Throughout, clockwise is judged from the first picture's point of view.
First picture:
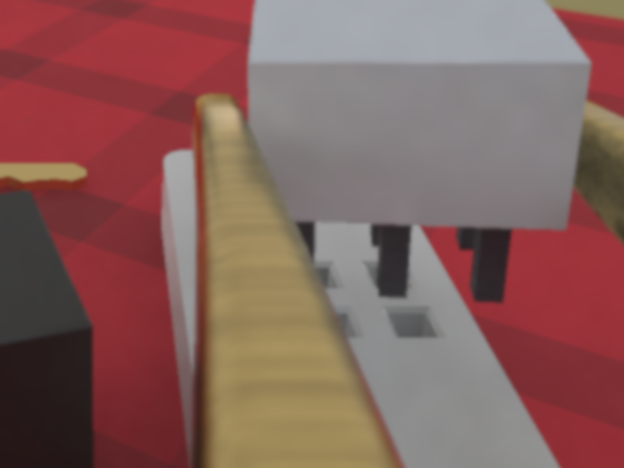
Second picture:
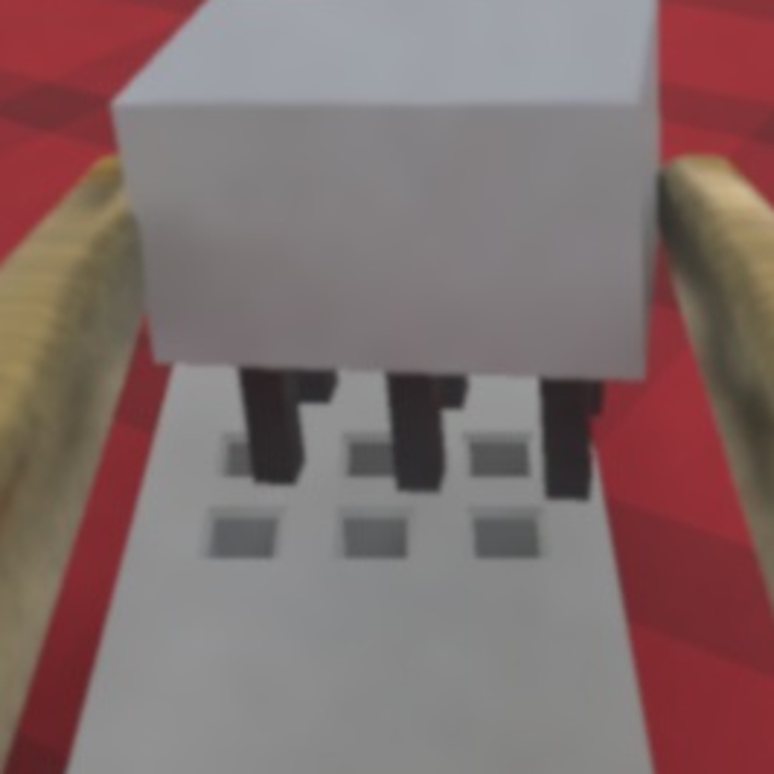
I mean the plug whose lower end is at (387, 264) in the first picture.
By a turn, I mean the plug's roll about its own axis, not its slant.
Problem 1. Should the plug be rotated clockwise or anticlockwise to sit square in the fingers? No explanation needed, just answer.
anticlockwise
